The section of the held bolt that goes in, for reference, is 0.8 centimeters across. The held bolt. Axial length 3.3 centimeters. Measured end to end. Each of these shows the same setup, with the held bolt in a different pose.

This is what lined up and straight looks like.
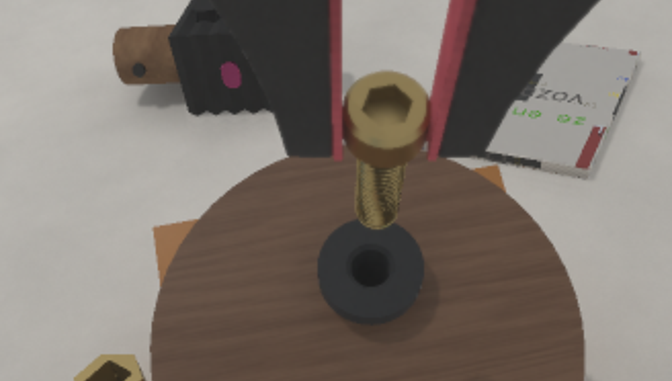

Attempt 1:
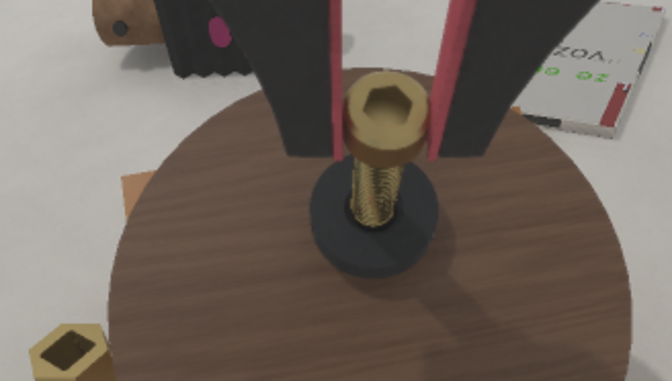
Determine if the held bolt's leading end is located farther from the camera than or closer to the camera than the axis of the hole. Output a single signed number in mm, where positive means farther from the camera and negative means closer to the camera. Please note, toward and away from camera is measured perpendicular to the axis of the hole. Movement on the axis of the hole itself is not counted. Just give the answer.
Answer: 0

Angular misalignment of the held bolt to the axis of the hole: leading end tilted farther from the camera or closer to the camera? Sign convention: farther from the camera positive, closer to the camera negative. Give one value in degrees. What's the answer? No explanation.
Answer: 1

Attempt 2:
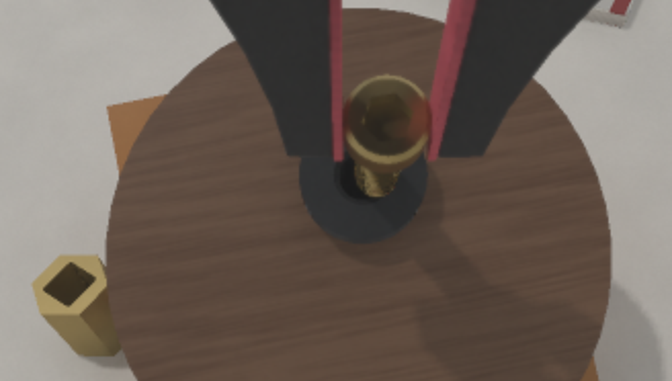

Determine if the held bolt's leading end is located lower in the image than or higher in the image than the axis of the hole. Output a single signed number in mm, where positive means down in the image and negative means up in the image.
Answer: 0

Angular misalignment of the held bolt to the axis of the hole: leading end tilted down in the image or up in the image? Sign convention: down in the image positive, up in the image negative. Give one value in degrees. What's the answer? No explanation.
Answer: 0

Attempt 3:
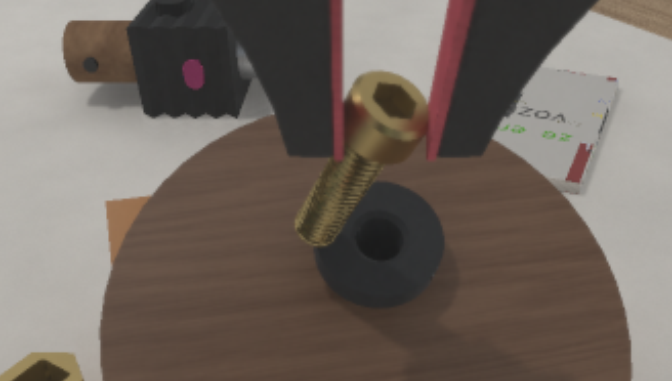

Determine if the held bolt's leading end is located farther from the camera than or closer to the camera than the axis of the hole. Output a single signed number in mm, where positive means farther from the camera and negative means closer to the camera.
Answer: -3

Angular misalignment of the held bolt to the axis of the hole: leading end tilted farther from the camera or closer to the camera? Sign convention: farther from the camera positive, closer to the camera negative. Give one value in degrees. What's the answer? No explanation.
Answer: -9

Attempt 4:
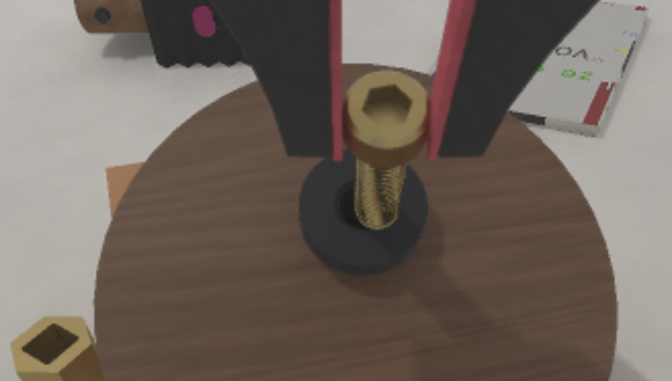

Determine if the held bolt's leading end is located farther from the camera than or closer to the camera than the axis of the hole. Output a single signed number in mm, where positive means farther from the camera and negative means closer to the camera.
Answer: -1

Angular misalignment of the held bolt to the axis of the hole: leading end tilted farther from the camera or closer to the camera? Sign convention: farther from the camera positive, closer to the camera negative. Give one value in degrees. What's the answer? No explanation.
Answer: 0

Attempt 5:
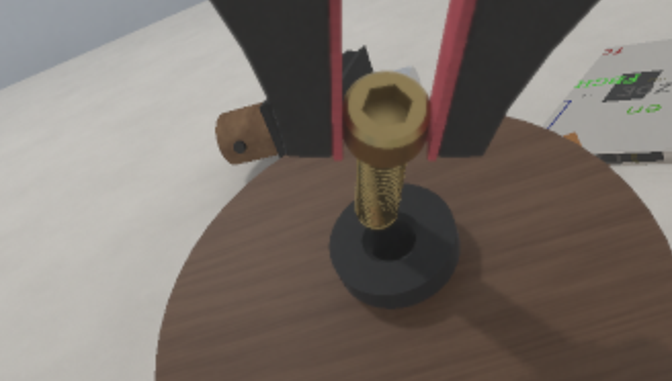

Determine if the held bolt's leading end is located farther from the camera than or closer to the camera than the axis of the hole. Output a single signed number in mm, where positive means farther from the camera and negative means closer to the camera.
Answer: 4

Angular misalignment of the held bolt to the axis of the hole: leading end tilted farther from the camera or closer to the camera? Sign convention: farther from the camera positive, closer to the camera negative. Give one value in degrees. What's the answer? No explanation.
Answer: 14

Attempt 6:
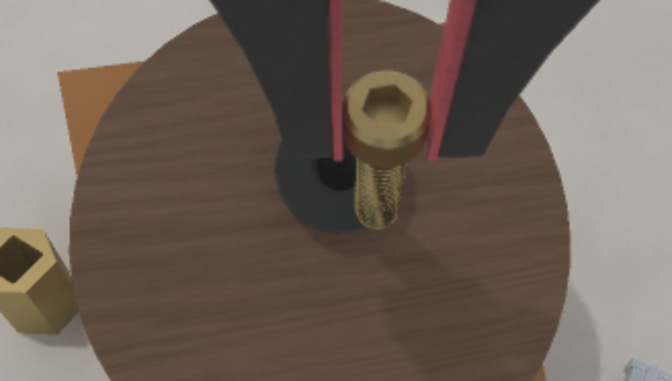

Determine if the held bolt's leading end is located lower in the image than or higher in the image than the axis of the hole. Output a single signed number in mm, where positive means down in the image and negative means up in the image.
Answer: 8

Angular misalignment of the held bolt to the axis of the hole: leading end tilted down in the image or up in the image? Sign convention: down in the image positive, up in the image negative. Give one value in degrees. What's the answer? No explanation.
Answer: 17
